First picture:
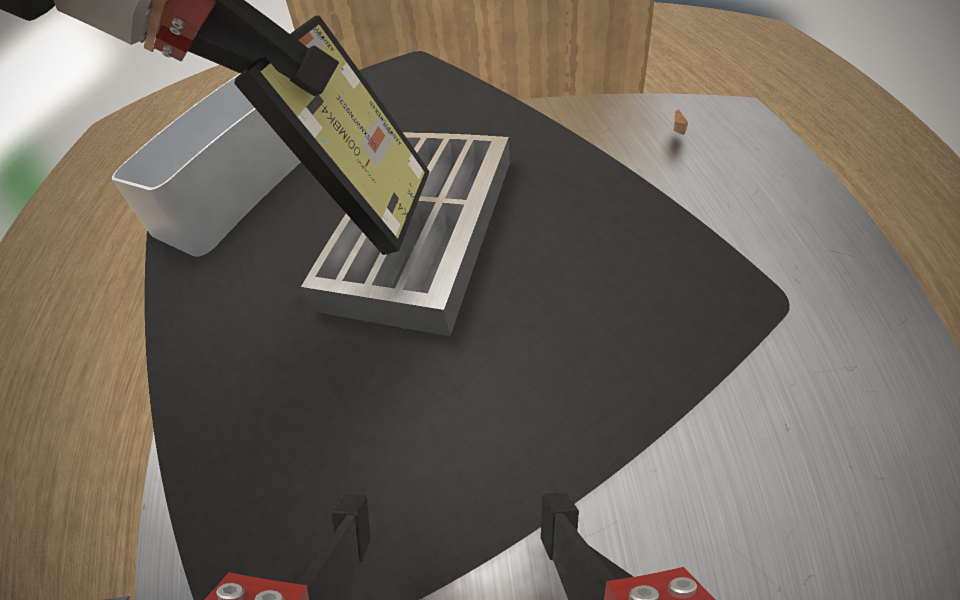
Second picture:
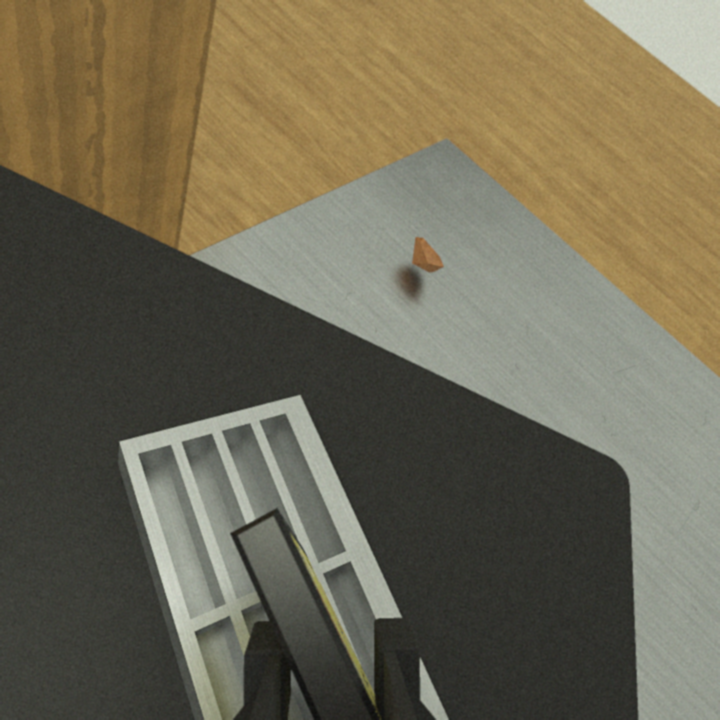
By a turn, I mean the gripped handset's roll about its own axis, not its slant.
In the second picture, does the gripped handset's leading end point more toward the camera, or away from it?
Away
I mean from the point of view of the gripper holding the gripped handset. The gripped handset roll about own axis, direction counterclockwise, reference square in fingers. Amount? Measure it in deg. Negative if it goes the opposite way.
+28
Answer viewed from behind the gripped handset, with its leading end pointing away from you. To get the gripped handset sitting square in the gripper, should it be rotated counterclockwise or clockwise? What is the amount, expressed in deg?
28° clockwise
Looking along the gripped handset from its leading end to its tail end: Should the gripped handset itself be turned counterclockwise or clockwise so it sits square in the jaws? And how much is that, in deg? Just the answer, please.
28° counterclockwise
